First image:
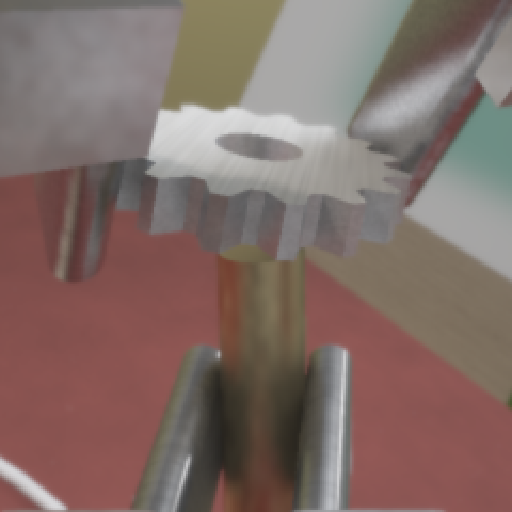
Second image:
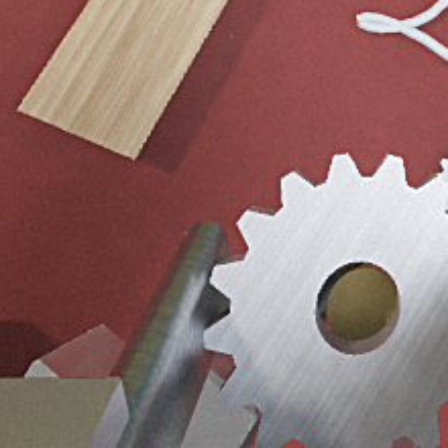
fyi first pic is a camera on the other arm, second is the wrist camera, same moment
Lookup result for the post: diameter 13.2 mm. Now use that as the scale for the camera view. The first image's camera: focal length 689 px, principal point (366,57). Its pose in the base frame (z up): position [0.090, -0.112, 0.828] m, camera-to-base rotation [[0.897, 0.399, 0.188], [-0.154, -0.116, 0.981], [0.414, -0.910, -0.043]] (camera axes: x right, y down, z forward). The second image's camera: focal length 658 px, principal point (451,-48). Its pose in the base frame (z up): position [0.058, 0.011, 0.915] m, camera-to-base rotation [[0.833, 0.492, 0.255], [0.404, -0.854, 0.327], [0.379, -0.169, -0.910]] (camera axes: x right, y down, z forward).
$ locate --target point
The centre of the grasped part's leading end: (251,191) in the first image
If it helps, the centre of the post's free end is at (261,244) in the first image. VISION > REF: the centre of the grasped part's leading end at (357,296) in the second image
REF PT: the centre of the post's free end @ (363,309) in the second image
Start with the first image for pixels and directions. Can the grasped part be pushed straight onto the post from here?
No. Tilt the grasped part's back end 11 deg to the left and 2 deg away from the viewer, pivoting on its leading end. Shift the grasped part 1.3 mm to the right and 2.7 mm toward the viewer. Then slide it straight on.
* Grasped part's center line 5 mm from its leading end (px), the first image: (257,160)
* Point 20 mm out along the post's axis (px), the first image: (258,114)
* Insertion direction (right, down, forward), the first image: [0.00, 0.99, 0.12]
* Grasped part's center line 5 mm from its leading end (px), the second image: (358,303)
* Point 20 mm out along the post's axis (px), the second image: (345,328)
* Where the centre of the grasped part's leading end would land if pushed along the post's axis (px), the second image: (363,290)
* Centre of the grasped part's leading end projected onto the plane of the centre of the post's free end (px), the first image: (252,238)

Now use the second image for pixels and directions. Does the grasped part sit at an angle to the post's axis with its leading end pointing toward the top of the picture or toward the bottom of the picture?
Up

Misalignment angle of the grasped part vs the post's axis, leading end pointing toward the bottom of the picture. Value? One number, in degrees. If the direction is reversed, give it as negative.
-6

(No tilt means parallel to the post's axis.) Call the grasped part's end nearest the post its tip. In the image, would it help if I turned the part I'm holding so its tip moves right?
Yes

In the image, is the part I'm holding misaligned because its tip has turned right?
No
